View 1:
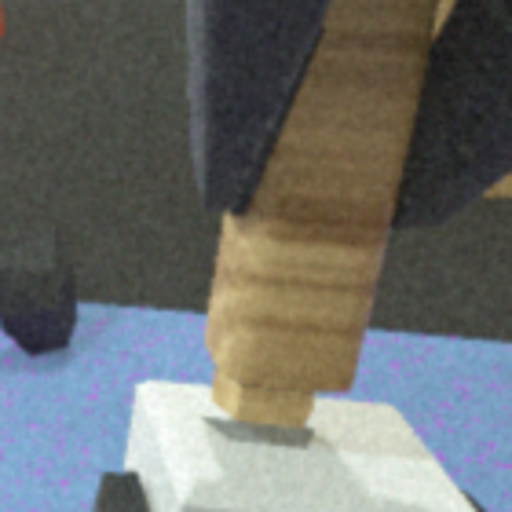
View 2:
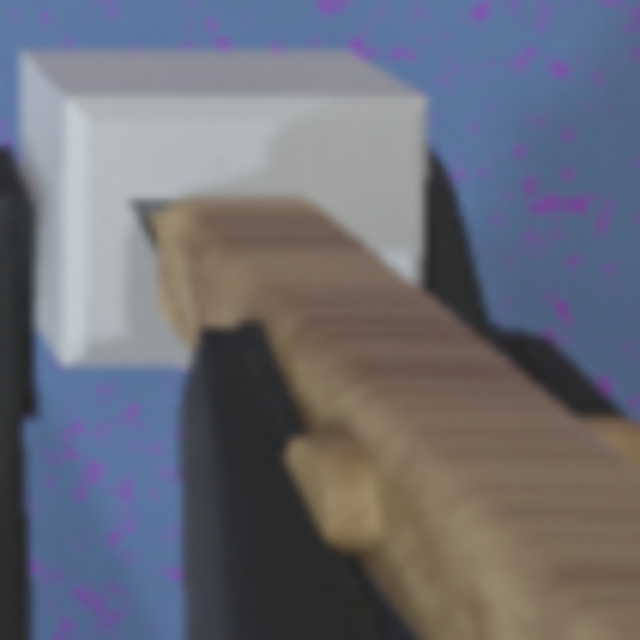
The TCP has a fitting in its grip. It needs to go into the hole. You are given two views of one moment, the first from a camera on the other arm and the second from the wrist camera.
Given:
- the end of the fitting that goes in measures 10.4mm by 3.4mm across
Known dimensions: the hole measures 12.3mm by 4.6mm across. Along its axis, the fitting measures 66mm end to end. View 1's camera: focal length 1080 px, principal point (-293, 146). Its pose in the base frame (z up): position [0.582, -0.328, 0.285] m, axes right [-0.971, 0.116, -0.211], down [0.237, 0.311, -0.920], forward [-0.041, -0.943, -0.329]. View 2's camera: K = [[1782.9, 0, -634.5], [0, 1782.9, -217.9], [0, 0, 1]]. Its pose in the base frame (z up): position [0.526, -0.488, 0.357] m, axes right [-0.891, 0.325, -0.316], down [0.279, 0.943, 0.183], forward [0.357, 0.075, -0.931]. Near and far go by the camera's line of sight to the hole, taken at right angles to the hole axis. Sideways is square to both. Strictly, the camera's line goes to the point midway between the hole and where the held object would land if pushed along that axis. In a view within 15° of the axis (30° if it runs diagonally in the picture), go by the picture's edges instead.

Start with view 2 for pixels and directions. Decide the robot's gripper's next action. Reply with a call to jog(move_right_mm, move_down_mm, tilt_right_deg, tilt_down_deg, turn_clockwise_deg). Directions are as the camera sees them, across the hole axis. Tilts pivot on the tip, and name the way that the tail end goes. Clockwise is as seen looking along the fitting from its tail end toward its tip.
jog(0.0, 0.0, 0, 0, 0)
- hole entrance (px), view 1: (261, 432)
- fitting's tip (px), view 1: (265, 415)
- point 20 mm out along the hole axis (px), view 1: (295, 261)
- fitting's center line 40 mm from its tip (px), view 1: (338, 47)
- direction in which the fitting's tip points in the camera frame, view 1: [-0.01, 0.95, 0.31]
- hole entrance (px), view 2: (204, 226)
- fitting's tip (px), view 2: (213, 235)
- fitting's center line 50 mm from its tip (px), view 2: (555, 582)
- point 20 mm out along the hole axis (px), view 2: (305, 328)
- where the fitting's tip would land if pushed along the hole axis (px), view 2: (204, 226)
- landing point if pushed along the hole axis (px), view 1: (261, 432)
